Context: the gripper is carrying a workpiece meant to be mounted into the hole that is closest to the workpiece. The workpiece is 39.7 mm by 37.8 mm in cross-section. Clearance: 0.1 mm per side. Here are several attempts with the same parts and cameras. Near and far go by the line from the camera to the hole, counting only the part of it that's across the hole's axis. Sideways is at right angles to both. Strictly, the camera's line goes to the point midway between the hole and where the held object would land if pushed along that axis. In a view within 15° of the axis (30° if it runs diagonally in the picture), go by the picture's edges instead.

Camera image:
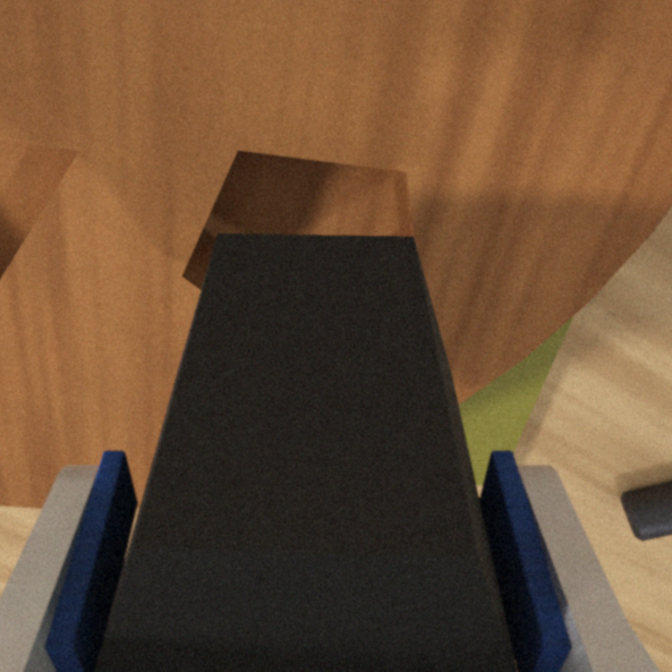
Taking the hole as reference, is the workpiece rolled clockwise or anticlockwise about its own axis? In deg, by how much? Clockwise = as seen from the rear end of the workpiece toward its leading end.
anticlockwise, 7°

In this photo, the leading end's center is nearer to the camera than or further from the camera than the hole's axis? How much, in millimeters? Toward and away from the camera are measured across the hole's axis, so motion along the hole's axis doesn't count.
further, 2.0 mm

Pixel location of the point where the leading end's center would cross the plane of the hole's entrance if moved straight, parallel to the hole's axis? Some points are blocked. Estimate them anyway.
(317, 269)

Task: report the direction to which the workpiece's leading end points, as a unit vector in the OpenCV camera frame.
[0.03, -0.55, 0.83]

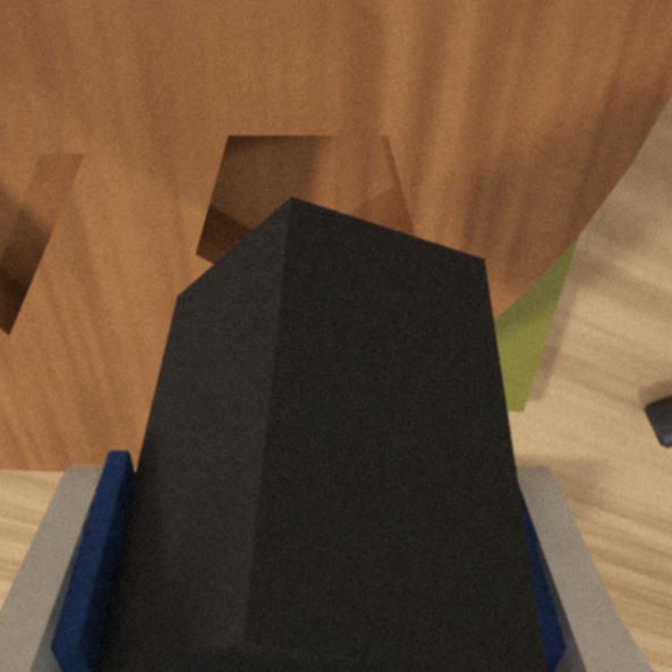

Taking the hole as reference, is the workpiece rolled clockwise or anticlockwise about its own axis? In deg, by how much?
clockwise, 22°

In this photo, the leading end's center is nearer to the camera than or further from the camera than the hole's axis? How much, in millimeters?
nearer, 6.0 mm

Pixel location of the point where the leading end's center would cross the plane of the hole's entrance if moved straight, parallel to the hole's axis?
(330, 195)

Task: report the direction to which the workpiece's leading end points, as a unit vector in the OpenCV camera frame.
[0.06, -0.76, 0.65]

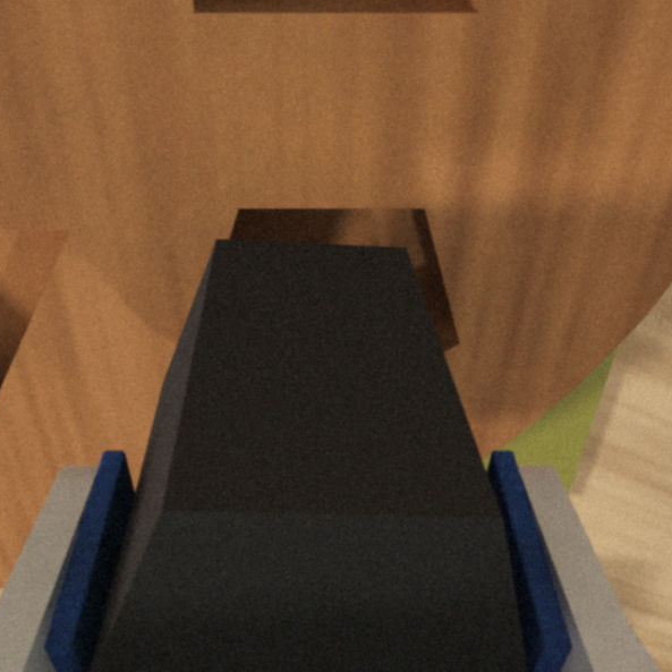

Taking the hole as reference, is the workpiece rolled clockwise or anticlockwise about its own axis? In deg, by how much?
clockwise, 4°

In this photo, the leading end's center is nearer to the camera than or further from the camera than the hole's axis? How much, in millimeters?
further, 2.2 mm

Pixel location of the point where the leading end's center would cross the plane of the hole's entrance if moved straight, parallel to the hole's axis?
(304, 322)

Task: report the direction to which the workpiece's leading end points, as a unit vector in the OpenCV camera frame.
[-0.03, -0.47, 0.88]

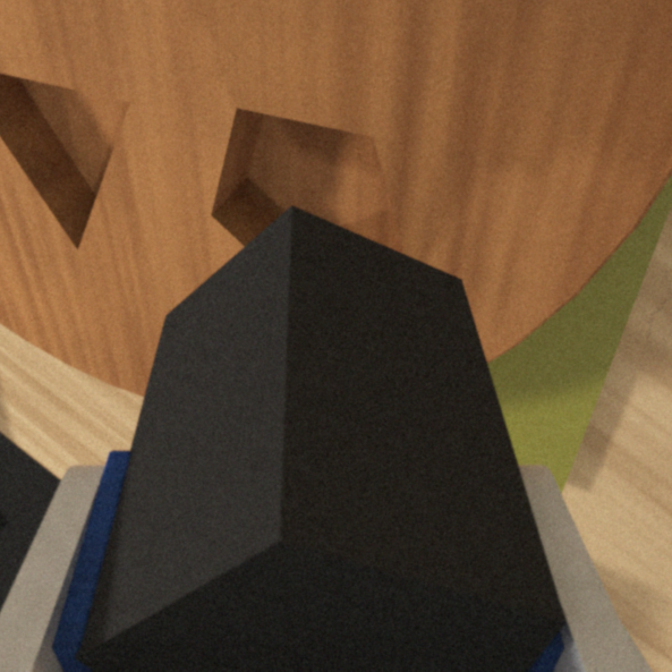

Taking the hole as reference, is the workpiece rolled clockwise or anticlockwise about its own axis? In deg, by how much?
clockwise, 27°

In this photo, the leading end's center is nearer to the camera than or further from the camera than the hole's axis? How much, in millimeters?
nearer, 8.2 mm

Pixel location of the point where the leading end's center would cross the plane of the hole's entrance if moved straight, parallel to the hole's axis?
(388, 233)

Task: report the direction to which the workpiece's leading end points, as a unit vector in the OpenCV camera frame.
[0.00, -0.59, 0.81]

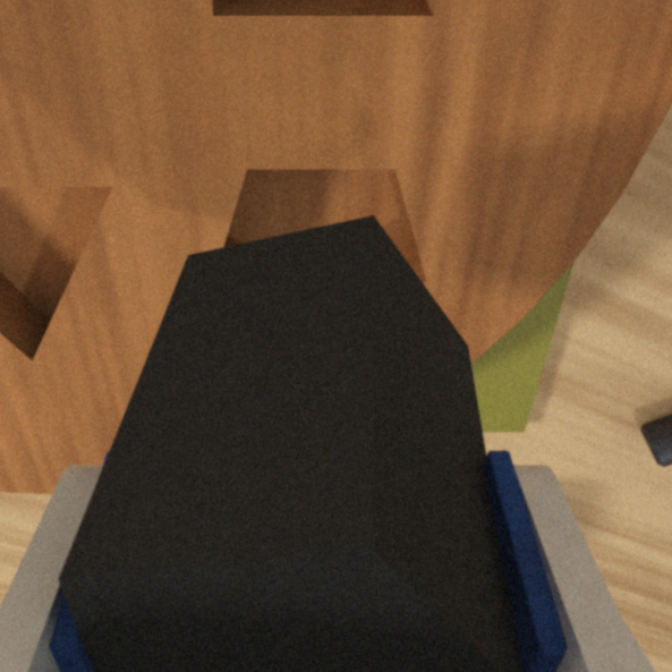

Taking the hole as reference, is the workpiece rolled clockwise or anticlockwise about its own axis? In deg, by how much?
anticlockwise, 17°

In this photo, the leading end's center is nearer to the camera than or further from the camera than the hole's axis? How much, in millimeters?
nearer, 7.4 mm

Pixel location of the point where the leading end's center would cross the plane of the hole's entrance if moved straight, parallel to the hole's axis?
(314, 218)

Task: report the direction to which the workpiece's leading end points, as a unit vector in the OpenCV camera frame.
[0.08, -0.58, 0.81]

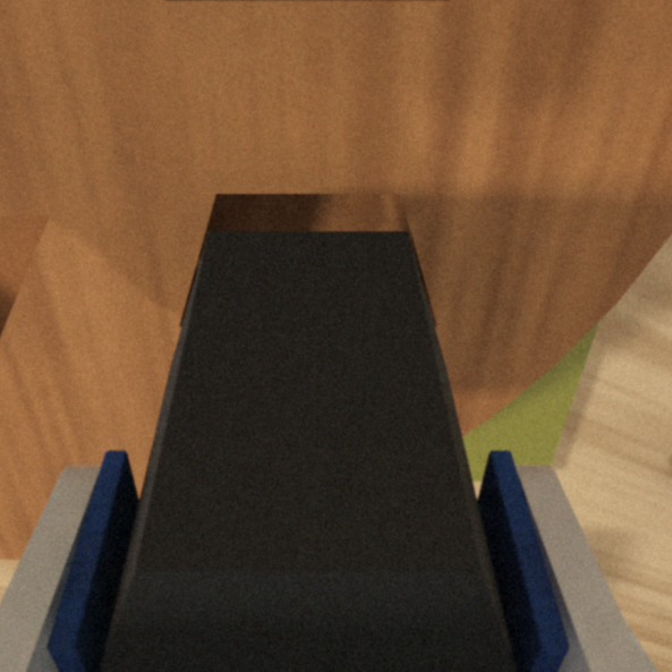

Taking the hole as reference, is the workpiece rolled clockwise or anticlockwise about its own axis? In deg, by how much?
0°

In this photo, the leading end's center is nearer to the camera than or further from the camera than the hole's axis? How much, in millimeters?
0.0 mm

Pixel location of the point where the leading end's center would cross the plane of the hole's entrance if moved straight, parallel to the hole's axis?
(308, 293)

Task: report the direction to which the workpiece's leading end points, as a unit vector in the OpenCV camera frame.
[0.00, -0.59, 0.81]

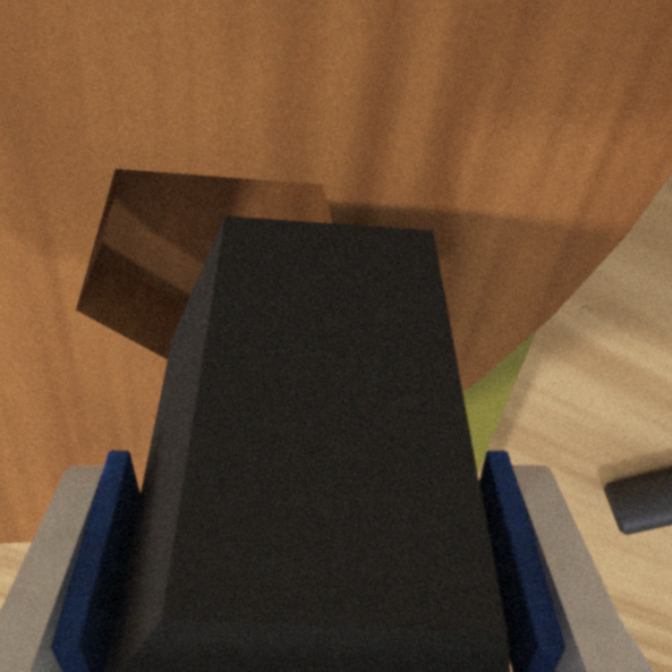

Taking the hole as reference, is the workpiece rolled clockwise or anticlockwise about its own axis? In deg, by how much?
0°

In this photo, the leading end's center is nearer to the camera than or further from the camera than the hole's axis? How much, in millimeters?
further, 2.1 mm

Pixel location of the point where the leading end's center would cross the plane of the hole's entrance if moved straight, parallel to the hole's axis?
(316, 303)

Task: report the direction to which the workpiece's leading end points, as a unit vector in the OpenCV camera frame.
[0.01, -0.70, 0.72]

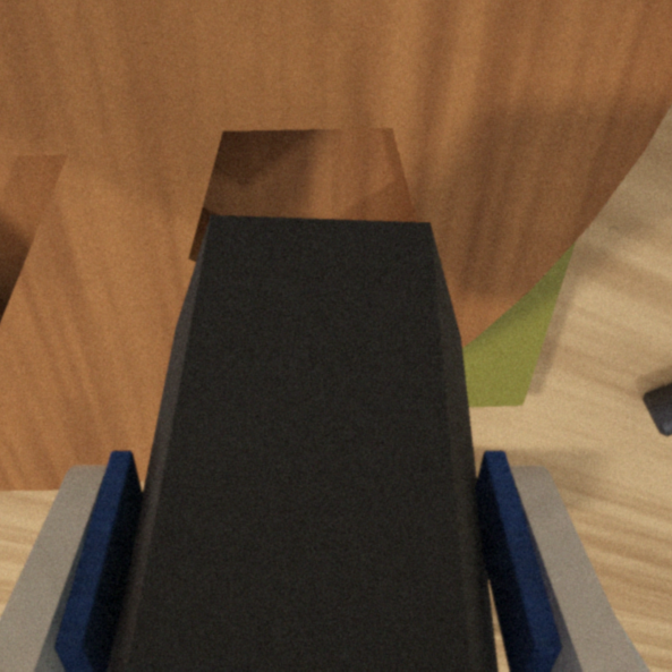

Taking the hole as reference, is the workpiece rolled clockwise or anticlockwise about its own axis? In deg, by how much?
0°

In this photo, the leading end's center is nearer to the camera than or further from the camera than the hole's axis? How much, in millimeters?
nearer, 3.5 mm

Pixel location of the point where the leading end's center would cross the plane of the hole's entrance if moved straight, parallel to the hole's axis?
(310, 206)

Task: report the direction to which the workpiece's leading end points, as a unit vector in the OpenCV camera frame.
[0.05, -0.78, 0.62]
